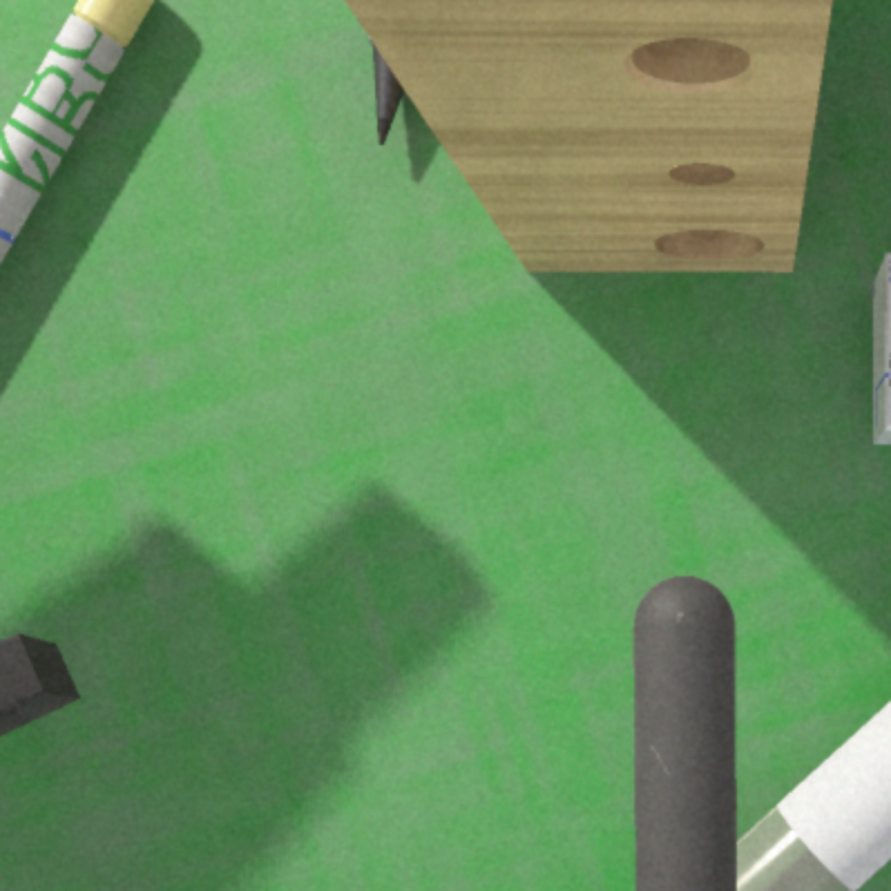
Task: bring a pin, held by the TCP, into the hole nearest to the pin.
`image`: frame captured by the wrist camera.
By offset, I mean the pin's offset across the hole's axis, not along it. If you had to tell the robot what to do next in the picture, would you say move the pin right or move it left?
I'd say move it right.
